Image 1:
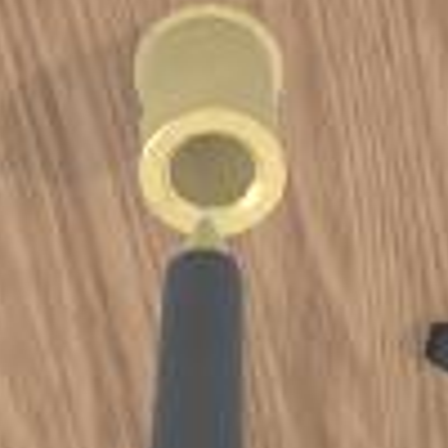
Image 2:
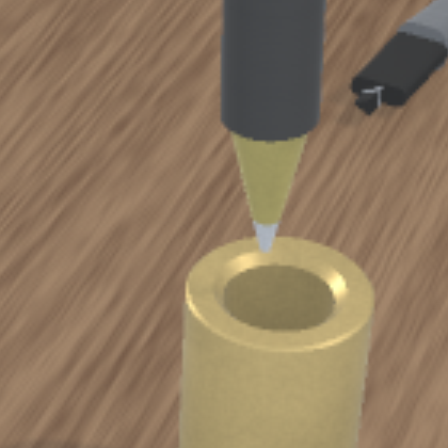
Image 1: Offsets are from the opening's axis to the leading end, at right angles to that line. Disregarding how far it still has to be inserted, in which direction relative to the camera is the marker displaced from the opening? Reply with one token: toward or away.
away

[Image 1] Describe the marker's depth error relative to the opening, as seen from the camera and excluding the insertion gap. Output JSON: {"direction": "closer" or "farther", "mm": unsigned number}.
{"direction": "farther", "mm": 2.3}

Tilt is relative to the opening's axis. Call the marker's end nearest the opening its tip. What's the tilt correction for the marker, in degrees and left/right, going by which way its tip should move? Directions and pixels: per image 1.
2° left

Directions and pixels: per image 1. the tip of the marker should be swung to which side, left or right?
left

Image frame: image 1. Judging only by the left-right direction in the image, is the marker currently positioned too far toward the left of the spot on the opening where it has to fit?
Yes
